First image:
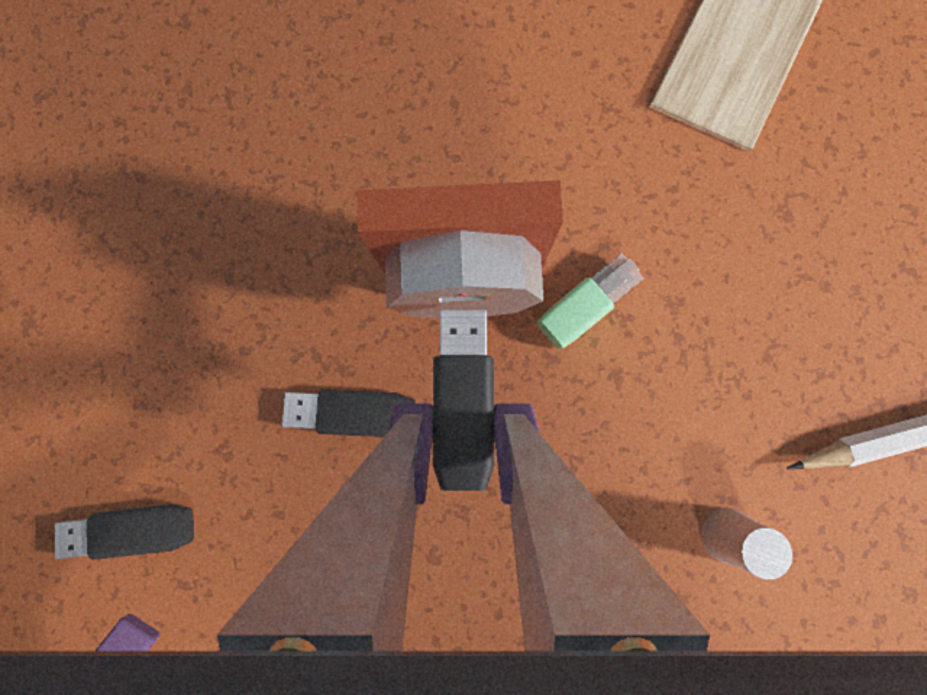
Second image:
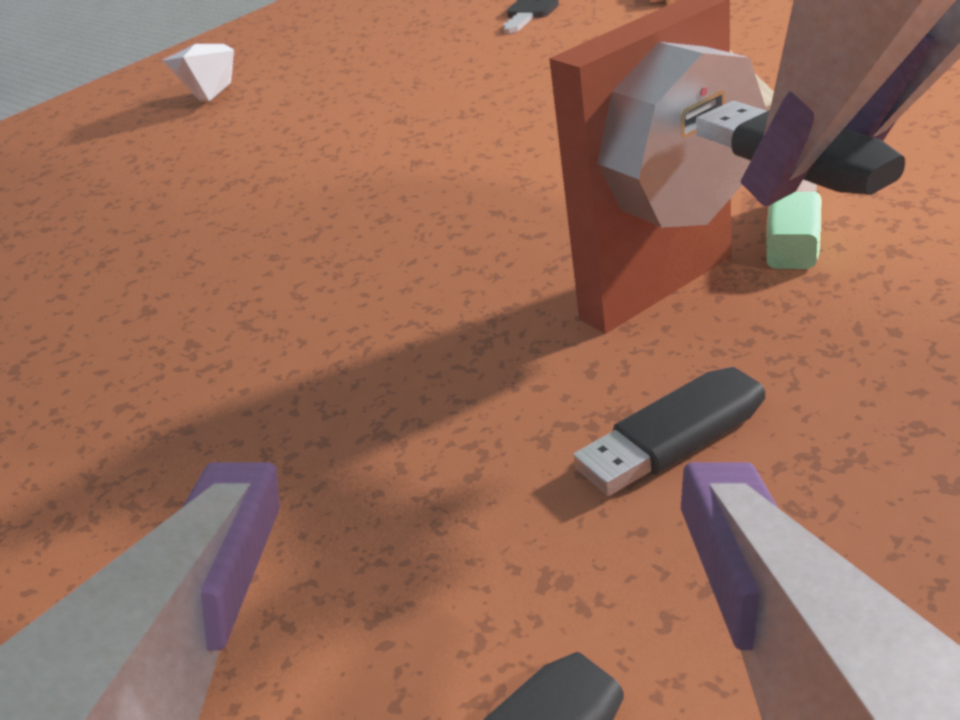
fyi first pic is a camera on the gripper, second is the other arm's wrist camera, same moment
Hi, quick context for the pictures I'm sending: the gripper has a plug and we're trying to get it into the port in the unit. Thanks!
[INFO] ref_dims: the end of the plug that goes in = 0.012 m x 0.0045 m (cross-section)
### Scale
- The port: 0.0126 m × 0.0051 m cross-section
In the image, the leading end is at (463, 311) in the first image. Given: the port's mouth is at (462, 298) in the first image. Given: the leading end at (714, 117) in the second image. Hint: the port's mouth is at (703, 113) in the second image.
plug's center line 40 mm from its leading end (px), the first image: (463, 466)
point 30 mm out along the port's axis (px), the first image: (467, 413)
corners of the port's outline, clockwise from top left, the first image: (438, 297), (487, 295), (486, 299), (439, 301)
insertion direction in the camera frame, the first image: [-0.04, -0.99, 0.13]
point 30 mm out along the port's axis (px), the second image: (812, 146)
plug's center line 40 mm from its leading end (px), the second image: (861, 167)
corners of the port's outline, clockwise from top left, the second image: (684, 113), (722, 93), (722, 114), (684, 134)
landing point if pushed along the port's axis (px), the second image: (703, 114)
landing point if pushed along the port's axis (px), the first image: (462, 299)
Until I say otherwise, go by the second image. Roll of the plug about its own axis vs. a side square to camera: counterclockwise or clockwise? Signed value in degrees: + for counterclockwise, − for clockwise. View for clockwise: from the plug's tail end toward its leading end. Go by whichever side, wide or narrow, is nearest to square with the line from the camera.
31
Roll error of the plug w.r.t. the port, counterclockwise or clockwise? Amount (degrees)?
clockwise, 1°
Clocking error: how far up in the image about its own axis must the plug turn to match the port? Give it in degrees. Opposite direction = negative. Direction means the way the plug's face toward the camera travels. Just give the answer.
-1
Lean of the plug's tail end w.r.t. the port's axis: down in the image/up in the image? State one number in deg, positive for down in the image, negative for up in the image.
1
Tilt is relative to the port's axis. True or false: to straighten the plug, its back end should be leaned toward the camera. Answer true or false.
false
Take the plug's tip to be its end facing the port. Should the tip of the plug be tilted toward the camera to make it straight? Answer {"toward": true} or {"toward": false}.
{"toward": true}
